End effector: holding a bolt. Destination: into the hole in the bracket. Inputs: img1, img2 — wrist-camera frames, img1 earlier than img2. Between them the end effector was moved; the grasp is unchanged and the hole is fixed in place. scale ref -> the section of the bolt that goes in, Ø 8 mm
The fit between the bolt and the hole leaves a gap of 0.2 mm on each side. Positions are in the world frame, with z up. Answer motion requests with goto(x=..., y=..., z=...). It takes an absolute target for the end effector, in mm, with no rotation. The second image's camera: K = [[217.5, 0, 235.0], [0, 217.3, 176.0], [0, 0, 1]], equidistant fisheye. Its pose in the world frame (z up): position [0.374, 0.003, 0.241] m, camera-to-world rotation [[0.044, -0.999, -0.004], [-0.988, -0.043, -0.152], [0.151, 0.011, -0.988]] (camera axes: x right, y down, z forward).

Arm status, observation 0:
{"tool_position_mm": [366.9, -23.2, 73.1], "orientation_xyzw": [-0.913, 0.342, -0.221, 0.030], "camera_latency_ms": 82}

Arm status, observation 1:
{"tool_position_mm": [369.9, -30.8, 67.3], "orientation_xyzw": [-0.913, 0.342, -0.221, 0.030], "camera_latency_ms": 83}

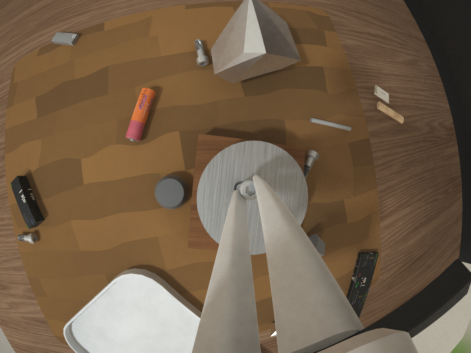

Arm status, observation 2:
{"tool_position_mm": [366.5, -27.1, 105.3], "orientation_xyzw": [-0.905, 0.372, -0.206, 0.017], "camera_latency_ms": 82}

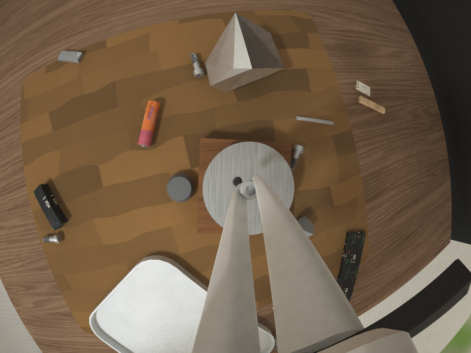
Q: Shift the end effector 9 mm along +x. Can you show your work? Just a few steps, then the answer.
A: Now at [366.5, -27.1, 105.3]
Move by [9.0, 0.0, 0.0]
x: 366.5 + 9.0 = 375.5
y: -27.1 + 0.0 = -27.1
z: 105.3 + 0.0 = 105.3
=> goto(x=375.5, y=-27.1, z=105.3)
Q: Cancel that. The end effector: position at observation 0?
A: [366.9, -23.2, 73.1]
